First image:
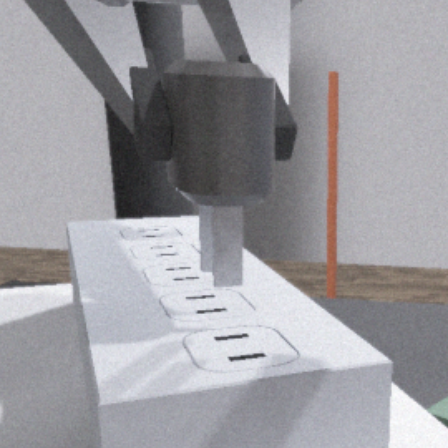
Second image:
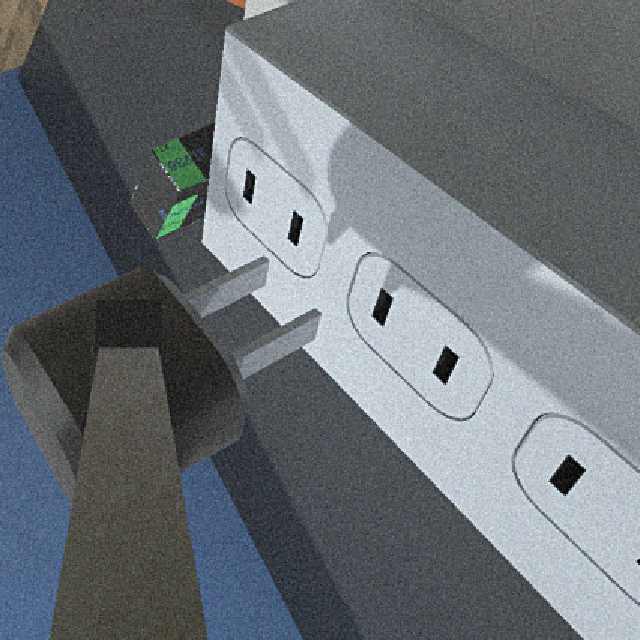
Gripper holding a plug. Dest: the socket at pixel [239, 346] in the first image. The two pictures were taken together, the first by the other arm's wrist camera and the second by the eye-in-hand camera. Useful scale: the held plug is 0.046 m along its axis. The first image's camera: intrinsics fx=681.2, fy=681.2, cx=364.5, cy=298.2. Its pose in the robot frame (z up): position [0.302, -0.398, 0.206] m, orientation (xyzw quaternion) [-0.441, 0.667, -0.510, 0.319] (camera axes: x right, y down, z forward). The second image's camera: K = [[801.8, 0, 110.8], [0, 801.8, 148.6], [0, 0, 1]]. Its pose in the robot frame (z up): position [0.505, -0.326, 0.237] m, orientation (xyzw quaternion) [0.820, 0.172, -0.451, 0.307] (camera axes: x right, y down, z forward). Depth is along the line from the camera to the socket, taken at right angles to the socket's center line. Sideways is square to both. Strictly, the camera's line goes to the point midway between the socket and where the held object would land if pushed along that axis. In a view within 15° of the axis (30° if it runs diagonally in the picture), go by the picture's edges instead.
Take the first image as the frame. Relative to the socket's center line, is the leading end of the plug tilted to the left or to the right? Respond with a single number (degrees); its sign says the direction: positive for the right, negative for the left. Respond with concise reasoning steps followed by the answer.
Leading end at (221, 278)
30 mm back along its center line: (218, 142)
If it were straight, that would be at (216, 142)
The difference has a component of 2.6 px to the right
At about 4.82 px/mm, that's 2.6 / 4.82 = 0.5 mm
Its back end leans asin(0.5 / 30) = 1° that way, so its leading end points to the left
=> -1
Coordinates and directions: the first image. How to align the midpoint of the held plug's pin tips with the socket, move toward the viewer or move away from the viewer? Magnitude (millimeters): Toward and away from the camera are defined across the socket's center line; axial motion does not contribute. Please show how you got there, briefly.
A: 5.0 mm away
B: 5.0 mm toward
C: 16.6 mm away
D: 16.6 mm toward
The first image: leading end at (221, 278), socket at (239, 346)
The second image: leading end at (291, 295), socket at (271, 207)
Let g be the gap along the axis, d the offset away from the first image's camera, and s the offset to the right in the first image
s ≈ -3.3 mm
In the first image it looks 15.5 mm out along the axis: 0.94 g + 0.34 d = 15.5
In the second image it looks 14.2 mm across the axis (down is positive): 0.93 d + 0.37 s = 14.2
Solving: g = 10.5 mm, d = 16.6 mm
=> D
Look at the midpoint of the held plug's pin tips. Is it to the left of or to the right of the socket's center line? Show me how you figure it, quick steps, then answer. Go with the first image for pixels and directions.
Leading end at (221, 278), socket at (239, 346)
Gap along the axis ≈ 10.4 mm
Pushed straight in, it lands at (222, 322)
Its miss has a component of 15.6 px to the left
Scale that way ≈ 4.67 px/mm
Offset = 15.6 / 4.67 = 3.3 mm
=> Left
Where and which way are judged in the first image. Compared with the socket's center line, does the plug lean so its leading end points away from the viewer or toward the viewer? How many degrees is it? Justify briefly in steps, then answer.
If it were straight, the plug would be seen about 76° from end-on
It's seen about 74° from end-on
Its back end leans 76 - 74 = 2° toward the viewer, so its leading end points away from the viewer
=> 2° away
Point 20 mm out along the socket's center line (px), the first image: (236, 252)
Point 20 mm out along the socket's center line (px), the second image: (182, 251)
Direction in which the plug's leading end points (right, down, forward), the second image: [0.86, -0.34, 0.37]
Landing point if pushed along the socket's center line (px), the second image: (337, 269)
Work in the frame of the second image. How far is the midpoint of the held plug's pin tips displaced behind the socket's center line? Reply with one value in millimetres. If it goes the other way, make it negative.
-8.4
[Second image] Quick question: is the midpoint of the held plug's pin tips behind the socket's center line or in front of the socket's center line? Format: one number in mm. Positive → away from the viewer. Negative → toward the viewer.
-8.4
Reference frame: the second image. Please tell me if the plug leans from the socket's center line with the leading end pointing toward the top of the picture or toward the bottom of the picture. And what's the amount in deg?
1° down
